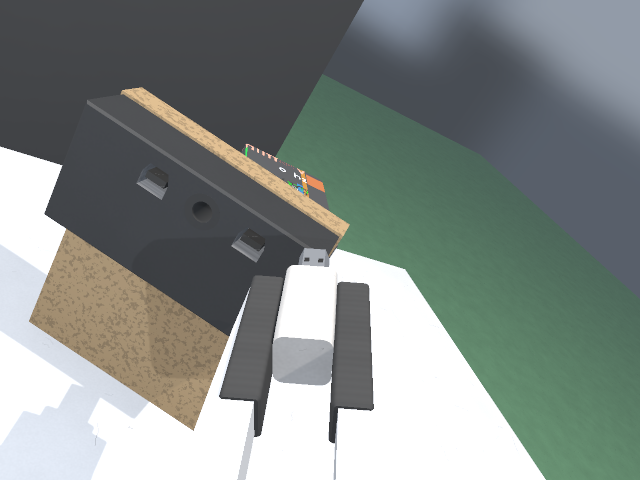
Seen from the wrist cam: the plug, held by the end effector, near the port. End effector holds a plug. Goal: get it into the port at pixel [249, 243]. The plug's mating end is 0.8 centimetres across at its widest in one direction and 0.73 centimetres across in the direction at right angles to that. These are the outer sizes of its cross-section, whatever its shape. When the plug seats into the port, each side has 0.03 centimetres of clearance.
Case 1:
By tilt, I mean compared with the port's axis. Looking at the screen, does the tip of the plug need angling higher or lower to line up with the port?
Lower
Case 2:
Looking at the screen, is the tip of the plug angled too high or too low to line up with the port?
Too high
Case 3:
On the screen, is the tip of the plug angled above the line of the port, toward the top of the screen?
Yes
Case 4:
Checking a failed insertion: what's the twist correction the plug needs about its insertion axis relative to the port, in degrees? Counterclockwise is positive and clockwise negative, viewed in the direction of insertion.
-27°
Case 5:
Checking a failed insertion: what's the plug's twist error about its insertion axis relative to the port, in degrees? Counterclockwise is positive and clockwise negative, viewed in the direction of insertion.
27°
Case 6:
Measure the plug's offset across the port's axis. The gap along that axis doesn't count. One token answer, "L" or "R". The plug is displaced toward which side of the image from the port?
R
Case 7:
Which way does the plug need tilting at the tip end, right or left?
Right
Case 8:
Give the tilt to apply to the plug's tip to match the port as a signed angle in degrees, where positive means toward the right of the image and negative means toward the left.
+10°
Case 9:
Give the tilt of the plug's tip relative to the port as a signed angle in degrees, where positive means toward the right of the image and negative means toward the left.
-10°
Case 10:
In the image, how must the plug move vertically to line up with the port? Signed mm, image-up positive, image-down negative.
+0.8 mm
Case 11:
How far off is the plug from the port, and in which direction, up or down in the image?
0.8 mm down
